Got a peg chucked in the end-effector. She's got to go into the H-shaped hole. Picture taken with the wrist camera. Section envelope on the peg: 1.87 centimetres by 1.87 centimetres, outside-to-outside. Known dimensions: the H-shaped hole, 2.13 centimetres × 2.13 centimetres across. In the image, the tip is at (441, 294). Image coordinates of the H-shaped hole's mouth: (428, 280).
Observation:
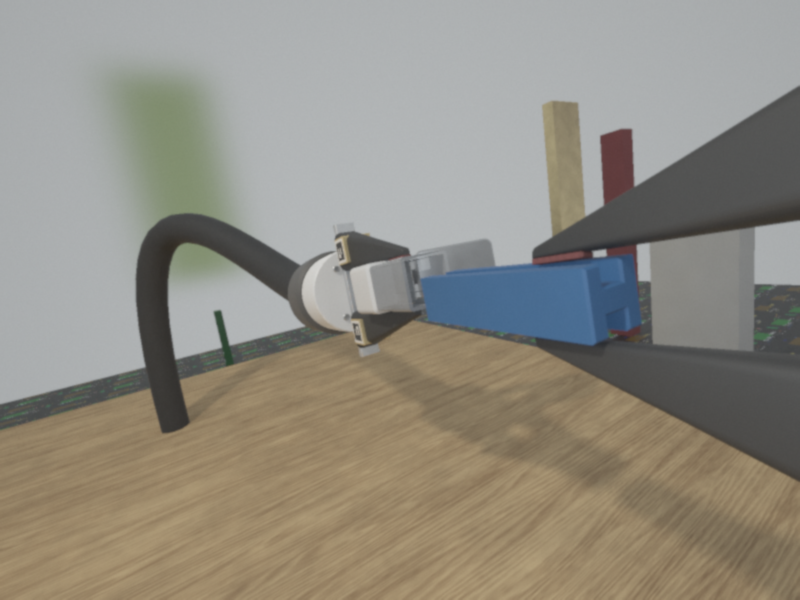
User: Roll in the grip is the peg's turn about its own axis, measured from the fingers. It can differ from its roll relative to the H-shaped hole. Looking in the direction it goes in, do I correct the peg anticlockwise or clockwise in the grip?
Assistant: clockwise
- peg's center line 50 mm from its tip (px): (524, 296)
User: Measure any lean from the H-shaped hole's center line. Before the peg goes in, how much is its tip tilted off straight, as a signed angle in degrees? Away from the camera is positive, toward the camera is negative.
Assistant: +2°
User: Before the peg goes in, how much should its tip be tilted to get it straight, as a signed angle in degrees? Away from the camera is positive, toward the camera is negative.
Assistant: -2°
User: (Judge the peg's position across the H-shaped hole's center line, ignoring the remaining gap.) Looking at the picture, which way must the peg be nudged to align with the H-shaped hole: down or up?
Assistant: Up
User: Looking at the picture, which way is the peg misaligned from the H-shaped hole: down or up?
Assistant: Down
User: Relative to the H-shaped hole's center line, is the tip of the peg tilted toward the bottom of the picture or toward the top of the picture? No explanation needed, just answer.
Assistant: up
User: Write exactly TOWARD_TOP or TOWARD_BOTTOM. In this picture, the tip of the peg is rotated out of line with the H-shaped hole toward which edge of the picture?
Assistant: TOWARD_TOP
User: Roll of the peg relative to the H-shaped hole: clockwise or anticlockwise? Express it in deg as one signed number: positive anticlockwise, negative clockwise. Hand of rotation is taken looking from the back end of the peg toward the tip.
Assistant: 1
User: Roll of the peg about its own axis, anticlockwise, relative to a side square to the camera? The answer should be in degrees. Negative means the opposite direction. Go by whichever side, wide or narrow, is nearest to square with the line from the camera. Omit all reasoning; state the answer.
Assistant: 14
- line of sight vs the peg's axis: 31°
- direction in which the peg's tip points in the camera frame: [-0.42, -0.02, 0.91]
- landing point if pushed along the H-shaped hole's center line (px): (431, 295)
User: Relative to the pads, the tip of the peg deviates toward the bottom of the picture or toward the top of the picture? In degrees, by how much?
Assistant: up, 3°
